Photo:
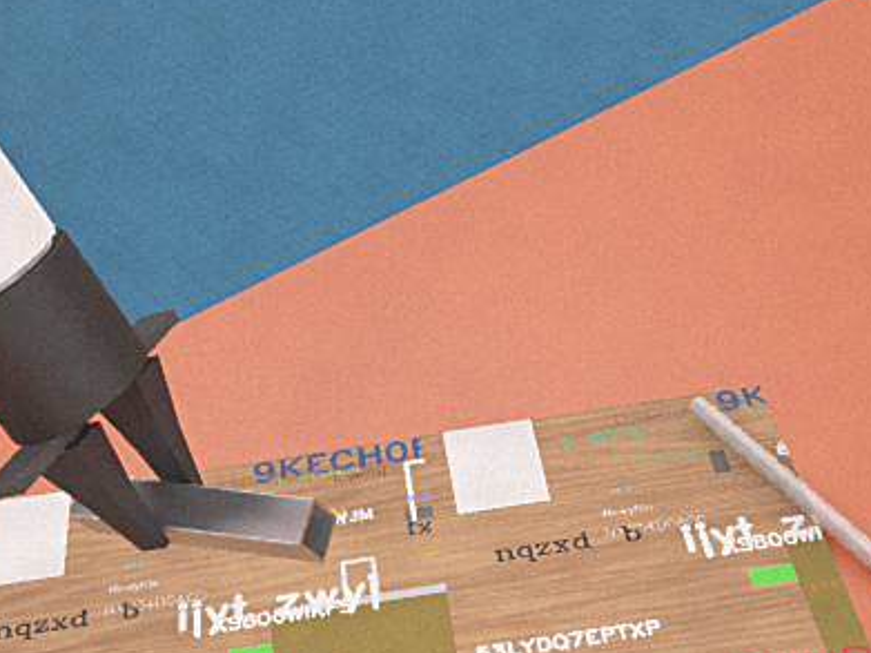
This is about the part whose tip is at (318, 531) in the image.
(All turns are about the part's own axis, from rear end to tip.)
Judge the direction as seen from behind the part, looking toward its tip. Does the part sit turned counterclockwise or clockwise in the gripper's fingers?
Clockwise
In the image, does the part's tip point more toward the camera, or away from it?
Toward
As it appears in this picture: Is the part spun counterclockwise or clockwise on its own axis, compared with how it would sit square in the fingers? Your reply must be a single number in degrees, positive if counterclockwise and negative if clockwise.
27
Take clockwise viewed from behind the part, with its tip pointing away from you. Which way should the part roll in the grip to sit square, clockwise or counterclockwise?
Counterclockwise
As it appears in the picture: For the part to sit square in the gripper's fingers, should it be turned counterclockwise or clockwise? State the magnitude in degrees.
27 degrees clockwise
